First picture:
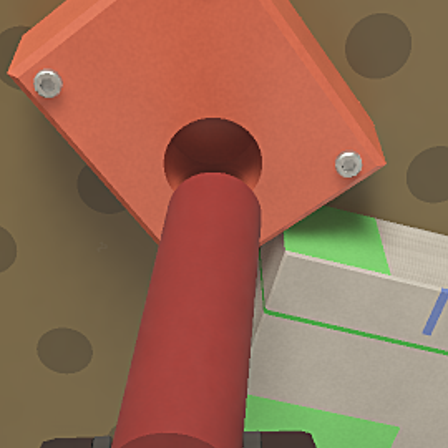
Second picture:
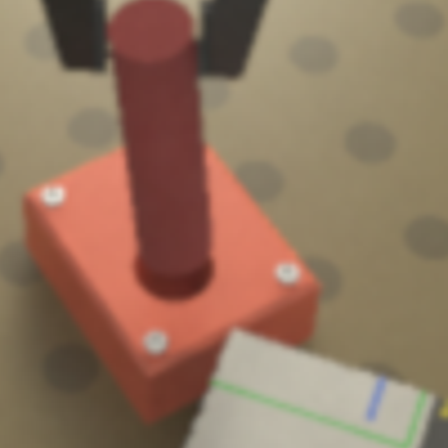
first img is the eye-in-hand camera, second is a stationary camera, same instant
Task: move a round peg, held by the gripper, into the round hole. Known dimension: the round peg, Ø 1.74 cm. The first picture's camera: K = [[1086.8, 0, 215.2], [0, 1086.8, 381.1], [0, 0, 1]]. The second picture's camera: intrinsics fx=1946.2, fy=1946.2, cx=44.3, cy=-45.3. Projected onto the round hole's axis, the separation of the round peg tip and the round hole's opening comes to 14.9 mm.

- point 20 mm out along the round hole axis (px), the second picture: x=175, y=217
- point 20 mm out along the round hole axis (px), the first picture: x=213, y=212
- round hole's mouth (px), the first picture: x=213, y=164
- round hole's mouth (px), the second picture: x=174, y=267
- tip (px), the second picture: x=174, y=242
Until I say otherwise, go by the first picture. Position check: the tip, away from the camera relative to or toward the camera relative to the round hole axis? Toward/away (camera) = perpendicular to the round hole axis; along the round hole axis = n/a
away
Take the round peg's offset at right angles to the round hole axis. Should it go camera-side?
Yes.
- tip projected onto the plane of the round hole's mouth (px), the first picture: x=213, y=180
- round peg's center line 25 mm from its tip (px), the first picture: x=203, y=286
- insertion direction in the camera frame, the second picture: [0.03, 0.68, 0.73]
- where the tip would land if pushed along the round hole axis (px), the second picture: x=173, y=279
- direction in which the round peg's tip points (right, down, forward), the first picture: [0.07, -0.59, 0.80]
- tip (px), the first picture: x=214, y=215
